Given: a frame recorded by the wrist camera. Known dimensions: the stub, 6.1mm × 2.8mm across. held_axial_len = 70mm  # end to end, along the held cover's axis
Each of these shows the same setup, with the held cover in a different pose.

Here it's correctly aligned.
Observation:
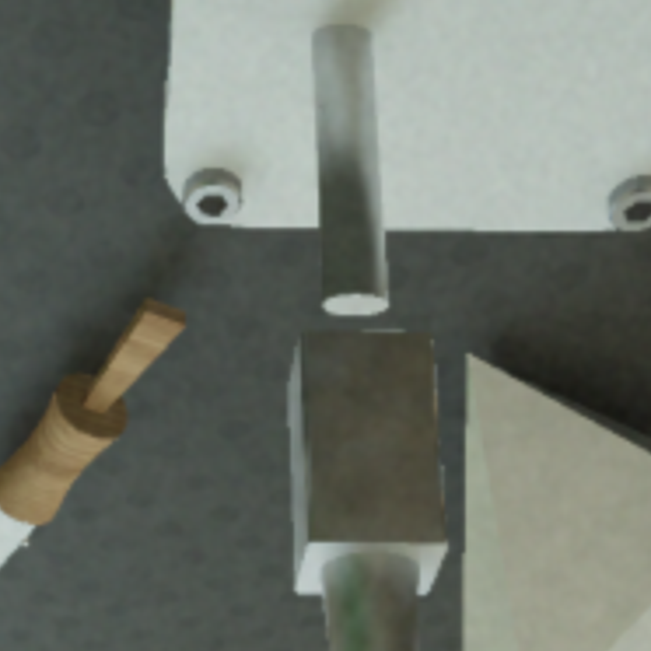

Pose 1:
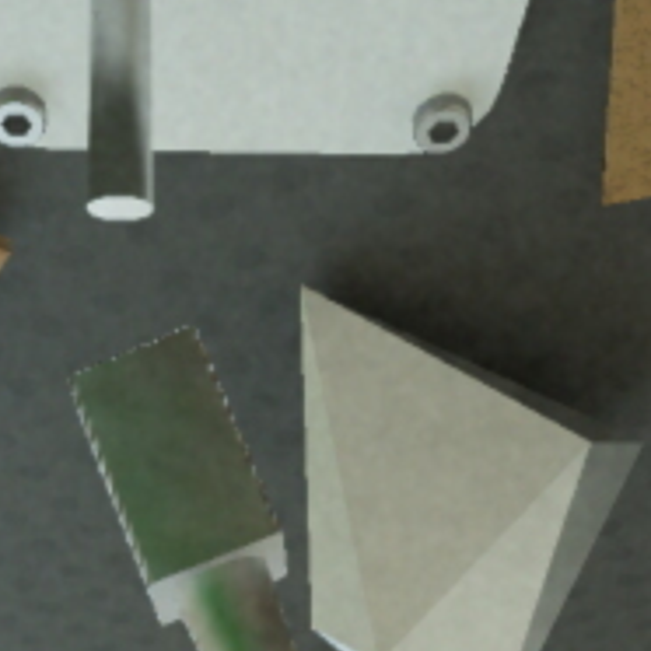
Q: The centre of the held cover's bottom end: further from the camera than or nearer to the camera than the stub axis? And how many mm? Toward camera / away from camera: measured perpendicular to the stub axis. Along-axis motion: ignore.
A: further, 0.4 mm
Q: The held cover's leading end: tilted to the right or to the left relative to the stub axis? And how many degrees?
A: left, 19°
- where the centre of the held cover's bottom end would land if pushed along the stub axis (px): x=136, y=211

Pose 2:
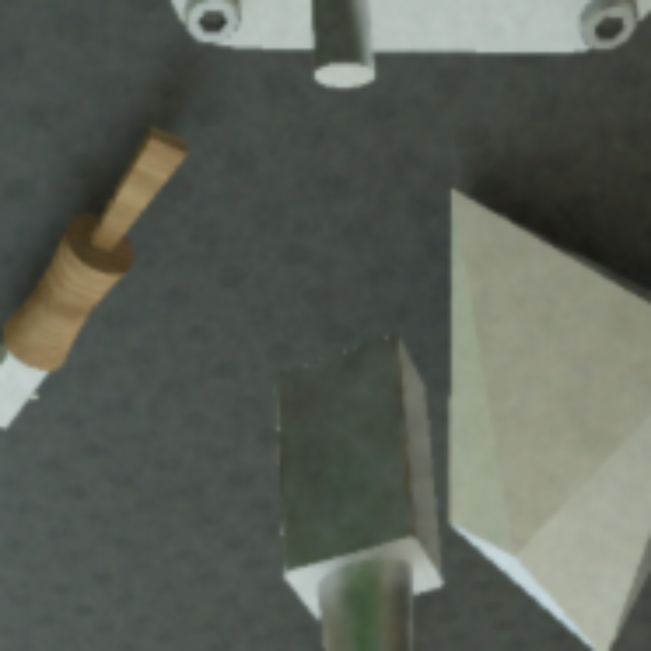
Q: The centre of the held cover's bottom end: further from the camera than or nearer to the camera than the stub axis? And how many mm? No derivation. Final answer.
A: nearer, 1.1 mm
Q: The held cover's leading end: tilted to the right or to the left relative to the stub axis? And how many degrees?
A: left, 1°
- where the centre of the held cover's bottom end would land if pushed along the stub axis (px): x=333, y=68

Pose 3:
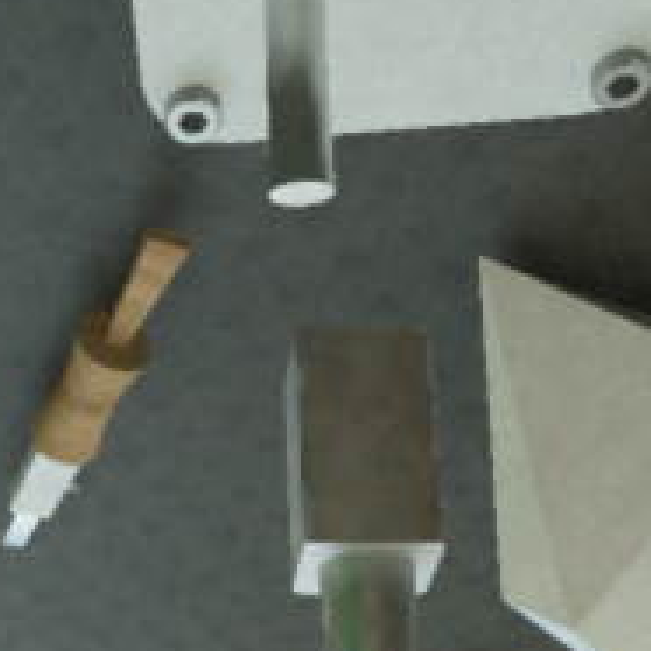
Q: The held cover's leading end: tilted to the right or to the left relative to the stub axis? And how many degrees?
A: 0°
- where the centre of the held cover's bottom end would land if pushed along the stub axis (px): x=346, y=190
